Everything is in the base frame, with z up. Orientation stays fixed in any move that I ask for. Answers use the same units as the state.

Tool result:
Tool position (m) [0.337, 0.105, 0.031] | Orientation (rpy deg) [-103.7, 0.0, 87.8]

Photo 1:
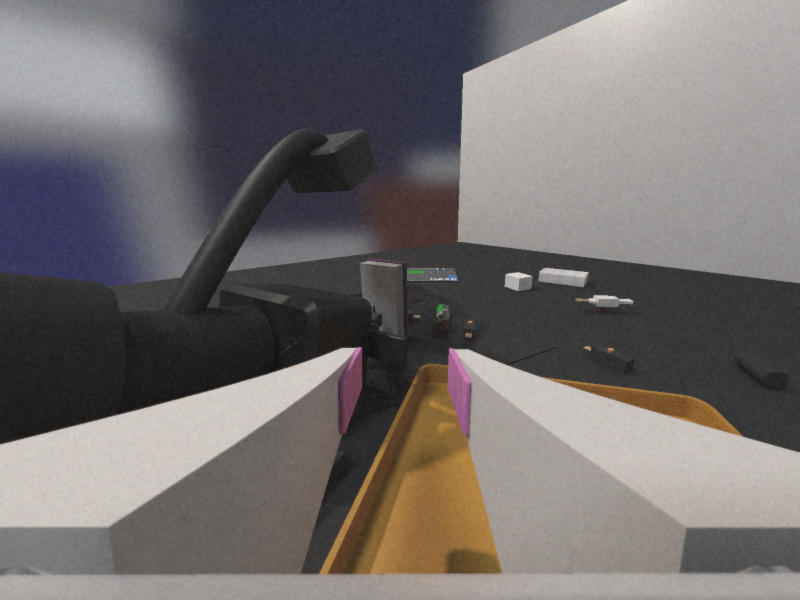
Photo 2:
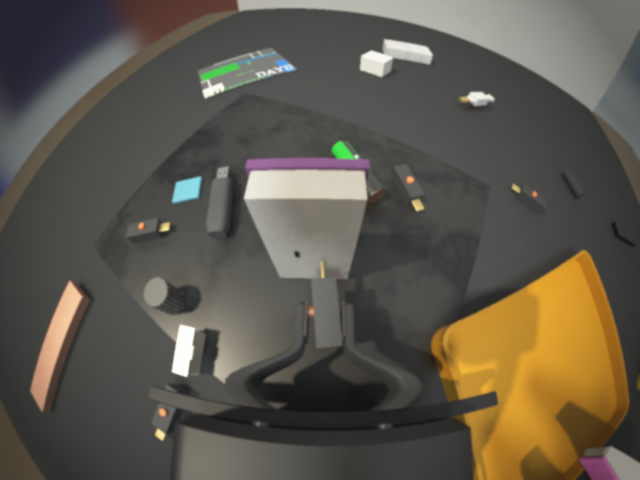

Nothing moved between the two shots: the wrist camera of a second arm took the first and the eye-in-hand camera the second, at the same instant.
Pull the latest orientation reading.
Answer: [-103.7, 0.0, 87.8]
